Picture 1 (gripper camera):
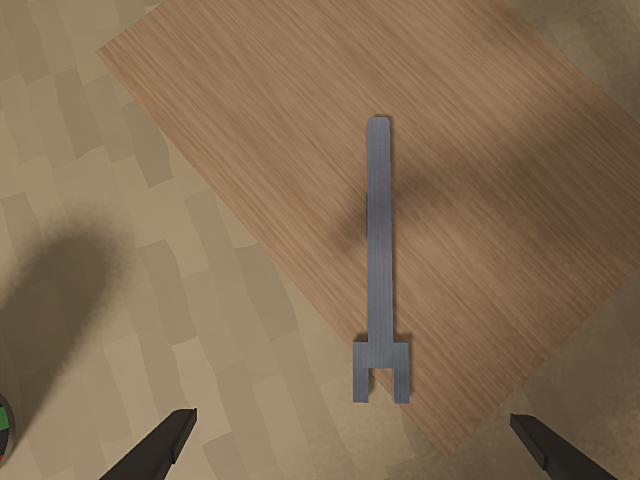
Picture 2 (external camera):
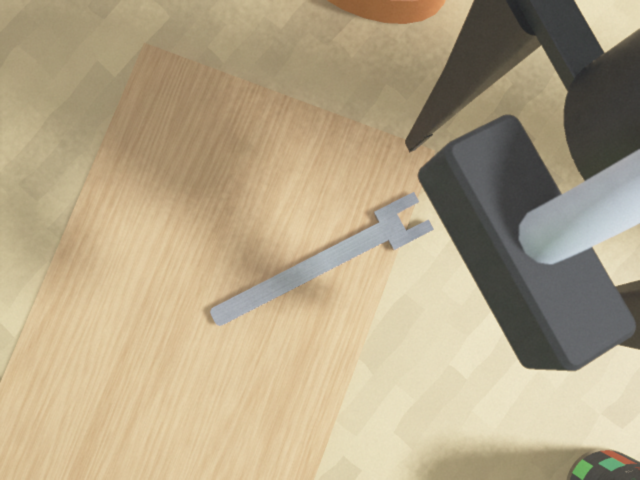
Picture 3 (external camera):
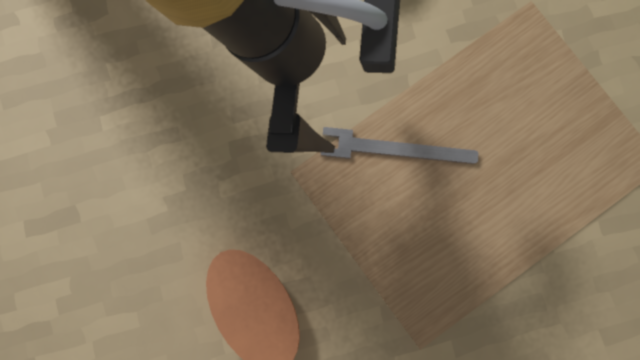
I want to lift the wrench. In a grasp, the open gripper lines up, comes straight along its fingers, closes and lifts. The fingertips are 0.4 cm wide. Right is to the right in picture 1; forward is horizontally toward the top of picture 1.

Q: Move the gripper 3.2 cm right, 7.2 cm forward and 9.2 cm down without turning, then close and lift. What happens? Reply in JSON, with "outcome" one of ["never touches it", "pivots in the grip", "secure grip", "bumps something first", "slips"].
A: {"outcome": "never touches it"}

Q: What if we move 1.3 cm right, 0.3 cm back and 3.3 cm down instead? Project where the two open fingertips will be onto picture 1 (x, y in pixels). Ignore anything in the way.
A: [256, 404] and [508, 408]

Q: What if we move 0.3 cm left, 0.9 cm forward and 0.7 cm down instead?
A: [194, 379] and [487, 384]

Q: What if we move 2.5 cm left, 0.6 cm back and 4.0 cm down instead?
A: [162, 408] and [404, 412]

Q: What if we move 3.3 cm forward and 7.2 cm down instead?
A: [243, 310] and [439, 313]

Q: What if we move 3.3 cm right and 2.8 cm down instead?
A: [308, 397] and [566, 402]

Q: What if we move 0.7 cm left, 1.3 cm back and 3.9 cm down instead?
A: [206, 429] and [451, 433]
